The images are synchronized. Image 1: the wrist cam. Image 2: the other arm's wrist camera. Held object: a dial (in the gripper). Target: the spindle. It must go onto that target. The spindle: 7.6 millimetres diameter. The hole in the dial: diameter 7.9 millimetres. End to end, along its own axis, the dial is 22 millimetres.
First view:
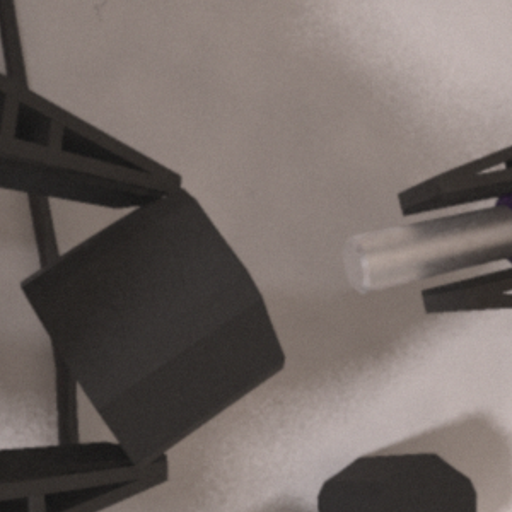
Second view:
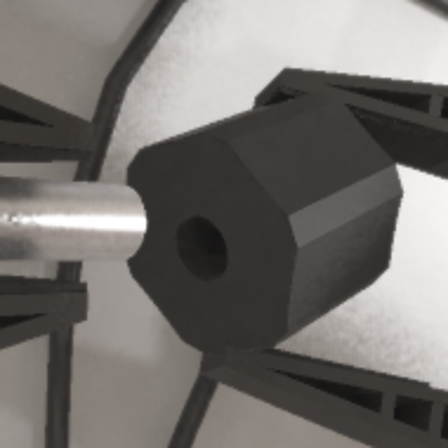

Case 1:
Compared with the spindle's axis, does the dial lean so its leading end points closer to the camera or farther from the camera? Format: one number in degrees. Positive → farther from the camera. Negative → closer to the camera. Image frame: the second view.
1

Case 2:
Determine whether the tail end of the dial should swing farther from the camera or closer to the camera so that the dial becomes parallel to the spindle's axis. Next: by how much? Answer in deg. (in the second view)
1 degree farther

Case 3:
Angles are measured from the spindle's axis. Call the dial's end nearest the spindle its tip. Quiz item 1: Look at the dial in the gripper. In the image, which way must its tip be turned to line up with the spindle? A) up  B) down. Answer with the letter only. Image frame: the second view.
A

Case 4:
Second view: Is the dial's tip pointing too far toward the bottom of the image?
Yes

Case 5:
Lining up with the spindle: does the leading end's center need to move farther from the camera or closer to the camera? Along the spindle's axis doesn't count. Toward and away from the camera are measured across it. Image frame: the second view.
Closer
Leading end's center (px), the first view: (223, 277)
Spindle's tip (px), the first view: (353, 266)
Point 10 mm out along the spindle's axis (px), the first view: (280, 283)
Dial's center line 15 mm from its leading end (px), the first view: (124, 342)
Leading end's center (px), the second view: (201, 248)
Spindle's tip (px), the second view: (123, 222)
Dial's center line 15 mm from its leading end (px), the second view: (279, 210)
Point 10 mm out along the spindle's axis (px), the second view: (190, 225)
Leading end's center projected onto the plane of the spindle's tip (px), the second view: (98, 247)
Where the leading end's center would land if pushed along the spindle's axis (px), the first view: (338, 250)

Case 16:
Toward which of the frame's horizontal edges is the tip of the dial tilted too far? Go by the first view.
Toward the top edge

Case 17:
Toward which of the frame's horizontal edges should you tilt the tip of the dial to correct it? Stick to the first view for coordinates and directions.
Toward the bottom edge

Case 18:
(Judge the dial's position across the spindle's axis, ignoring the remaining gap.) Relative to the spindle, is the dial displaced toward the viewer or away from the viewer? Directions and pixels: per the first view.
Away from the viewer

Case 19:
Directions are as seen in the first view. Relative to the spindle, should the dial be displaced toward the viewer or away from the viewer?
Toward the viewer
